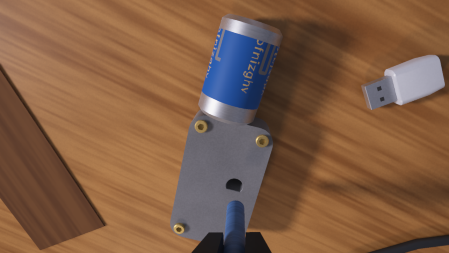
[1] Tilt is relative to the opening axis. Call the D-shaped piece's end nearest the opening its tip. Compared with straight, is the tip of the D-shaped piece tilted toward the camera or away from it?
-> The tip is tilted 2° away from the camera.
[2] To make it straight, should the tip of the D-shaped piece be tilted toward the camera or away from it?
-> The tip should be tilted 2° toward the camera.
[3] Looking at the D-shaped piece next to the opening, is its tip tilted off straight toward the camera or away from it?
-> Its tip is tilted off away from the camera.
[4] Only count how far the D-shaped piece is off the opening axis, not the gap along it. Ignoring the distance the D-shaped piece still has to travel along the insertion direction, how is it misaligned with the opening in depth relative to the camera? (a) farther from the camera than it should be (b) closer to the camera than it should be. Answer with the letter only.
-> a
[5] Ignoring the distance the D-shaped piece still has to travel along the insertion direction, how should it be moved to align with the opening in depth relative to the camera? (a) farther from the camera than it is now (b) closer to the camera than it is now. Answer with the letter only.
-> b
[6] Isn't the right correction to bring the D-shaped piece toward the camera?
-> Yes
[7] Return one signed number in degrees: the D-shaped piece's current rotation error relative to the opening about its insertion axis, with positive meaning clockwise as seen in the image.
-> -17
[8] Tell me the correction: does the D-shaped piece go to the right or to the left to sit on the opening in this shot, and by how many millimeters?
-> To the left, 1.0 millimeters
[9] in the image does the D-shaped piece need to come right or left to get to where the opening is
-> left
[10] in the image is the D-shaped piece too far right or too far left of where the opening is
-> too far right
